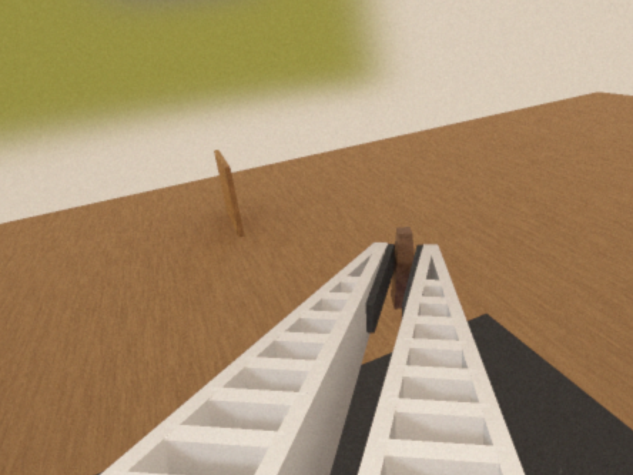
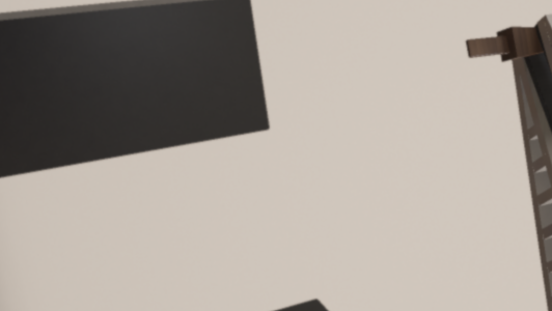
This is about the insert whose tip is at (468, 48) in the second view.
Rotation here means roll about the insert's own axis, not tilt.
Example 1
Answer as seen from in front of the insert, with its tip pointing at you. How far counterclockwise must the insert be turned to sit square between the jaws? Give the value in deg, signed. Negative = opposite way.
17
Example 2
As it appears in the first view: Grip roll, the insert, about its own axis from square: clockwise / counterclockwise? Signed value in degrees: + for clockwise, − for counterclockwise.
-17
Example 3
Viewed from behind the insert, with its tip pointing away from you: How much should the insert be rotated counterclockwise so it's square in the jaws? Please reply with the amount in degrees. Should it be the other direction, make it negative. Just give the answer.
-17
